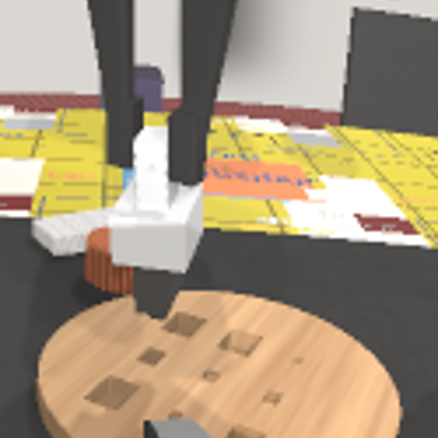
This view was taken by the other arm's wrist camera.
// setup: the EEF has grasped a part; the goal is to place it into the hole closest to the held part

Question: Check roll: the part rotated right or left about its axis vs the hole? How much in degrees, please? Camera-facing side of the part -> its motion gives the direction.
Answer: Can't tell exactly from this view: probably between 17° left and 40° right. A closer look or another angle would help.
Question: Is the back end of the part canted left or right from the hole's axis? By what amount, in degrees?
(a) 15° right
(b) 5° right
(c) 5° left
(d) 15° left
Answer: c
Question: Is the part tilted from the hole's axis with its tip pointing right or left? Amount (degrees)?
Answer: right, 5°
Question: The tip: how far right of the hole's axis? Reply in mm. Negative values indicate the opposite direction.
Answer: 2
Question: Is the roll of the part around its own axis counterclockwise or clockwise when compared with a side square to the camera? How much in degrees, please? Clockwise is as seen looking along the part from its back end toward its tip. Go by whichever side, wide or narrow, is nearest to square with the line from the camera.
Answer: Unclear from this view: somewhere between 28° clockwise and 28° counterclockwise. A closer look or another angle would help.
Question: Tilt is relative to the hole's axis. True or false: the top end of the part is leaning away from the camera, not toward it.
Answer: False
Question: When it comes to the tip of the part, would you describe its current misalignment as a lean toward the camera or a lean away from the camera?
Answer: Away
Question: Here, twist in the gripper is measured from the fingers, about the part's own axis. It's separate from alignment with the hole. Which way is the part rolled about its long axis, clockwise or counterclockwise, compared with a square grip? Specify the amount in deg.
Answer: Can't tell exactly from this view: somewhere between 28° clockwise and 28° counterclockwise. I'd look again from closer, or from another side.
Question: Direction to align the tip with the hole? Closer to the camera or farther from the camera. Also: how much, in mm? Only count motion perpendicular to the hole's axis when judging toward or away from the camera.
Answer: Can't tell exactly from this view: somewhere between 3 mm closer and 7 mm farther. I'd look again from closer, or from another side.
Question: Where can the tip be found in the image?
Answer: (160, 313)
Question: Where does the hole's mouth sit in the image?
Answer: (151, 356)
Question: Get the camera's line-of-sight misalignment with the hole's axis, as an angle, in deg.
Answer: 59°
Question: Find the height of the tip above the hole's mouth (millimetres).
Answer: 17 mm
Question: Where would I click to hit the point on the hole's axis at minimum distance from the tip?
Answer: (155, 311)
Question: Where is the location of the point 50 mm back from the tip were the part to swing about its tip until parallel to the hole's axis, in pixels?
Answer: (172, 164)
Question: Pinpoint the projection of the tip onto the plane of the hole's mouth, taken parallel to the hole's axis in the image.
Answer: (156, 358)
